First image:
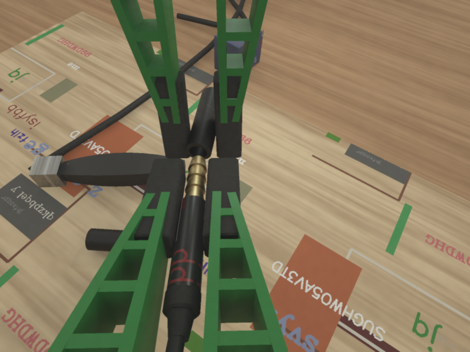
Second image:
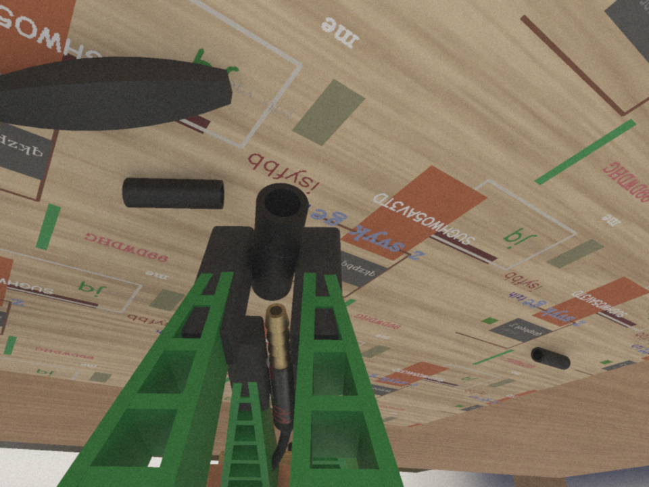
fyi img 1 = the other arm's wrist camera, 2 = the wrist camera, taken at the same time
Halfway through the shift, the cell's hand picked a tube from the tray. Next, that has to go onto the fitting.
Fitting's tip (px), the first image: (198, 161)
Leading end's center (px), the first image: (198, 152)
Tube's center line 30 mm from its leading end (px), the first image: (211, 103)
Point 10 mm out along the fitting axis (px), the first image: (200, 146)
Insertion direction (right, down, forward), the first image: [0.02, 0.65, -0.76]
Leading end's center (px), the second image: (271, 283)
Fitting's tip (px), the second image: (276, 310)
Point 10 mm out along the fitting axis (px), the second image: (273, 286)
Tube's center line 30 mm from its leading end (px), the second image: (280, 217)
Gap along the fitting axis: 9.0 mm
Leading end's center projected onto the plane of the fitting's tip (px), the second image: (273, 305)
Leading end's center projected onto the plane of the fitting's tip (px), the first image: (196, 165)
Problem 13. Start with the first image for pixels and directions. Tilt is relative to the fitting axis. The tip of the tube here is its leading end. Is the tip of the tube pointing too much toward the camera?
No
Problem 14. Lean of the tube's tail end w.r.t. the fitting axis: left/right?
Right
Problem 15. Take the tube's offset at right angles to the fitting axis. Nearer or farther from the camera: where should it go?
nearer
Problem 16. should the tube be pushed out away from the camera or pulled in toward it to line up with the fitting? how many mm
pulled in toward the camera, 2.2 mm
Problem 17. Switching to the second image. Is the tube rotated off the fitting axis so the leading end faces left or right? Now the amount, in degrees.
Left, 6°
